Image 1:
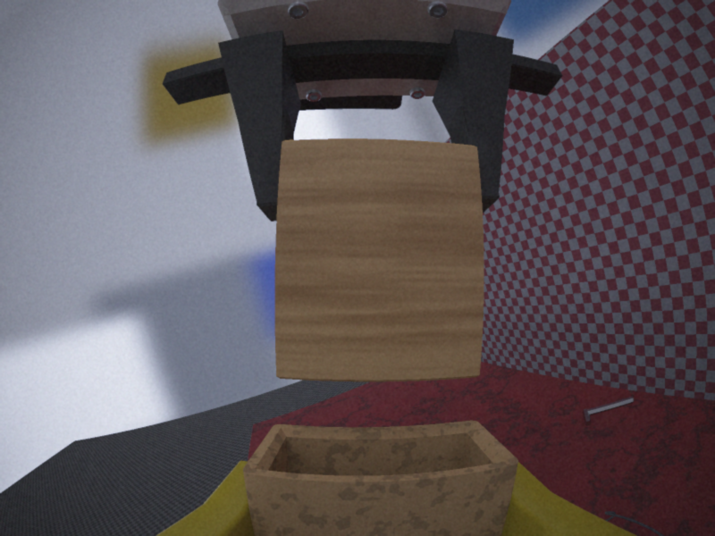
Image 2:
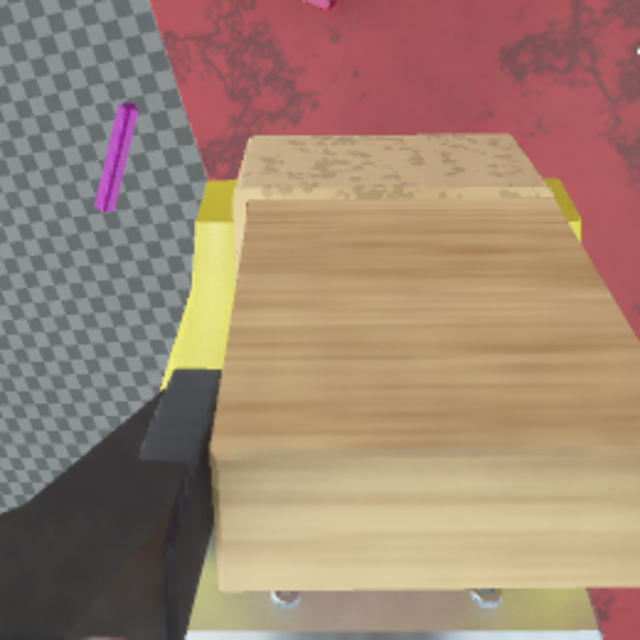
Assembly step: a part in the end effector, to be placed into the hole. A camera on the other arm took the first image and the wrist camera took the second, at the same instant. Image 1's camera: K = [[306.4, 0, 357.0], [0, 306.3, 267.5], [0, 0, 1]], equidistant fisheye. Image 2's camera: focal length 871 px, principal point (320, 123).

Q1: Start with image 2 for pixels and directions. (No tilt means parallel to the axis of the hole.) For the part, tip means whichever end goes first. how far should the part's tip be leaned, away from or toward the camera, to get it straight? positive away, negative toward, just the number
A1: +5°

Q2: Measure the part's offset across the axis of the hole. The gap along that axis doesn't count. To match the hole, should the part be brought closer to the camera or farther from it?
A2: Farther

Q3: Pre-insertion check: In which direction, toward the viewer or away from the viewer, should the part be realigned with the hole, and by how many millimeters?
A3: Away from the viewer, 8 mm
